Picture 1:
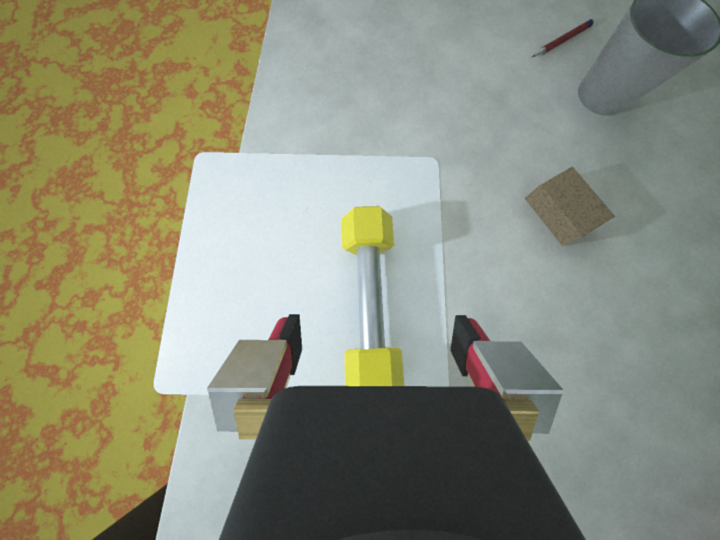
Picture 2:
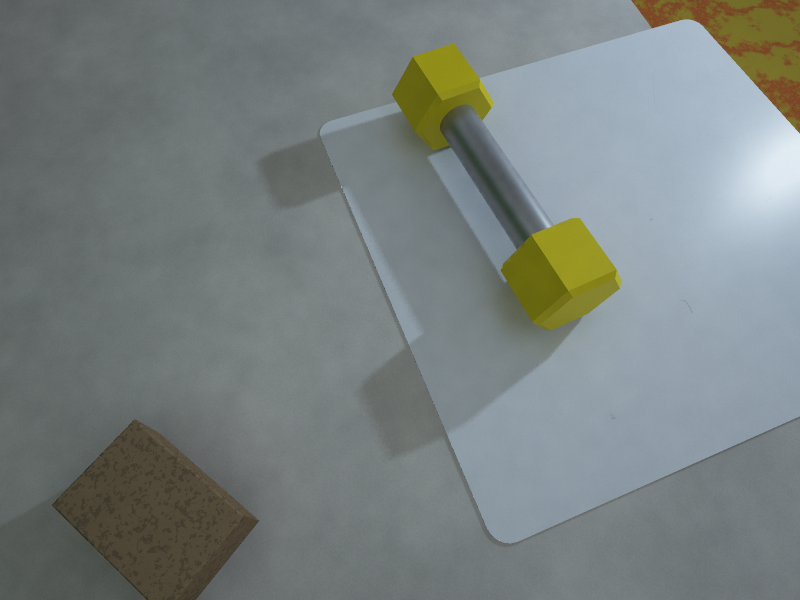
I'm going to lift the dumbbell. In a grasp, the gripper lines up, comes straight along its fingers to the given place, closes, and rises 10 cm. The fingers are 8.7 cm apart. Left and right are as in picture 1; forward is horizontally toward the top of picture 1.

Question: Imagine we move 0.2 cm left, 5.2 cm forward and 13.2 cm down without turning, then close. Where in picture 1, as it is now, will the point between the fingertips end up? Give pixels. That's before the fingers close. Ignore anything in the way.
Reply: [367, 285]

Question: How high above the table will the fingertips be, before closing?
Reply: 1.0 cm

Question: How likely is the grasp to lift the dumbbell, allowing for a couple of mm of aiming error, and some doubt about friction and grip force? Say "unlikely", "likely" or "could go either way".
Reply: likely
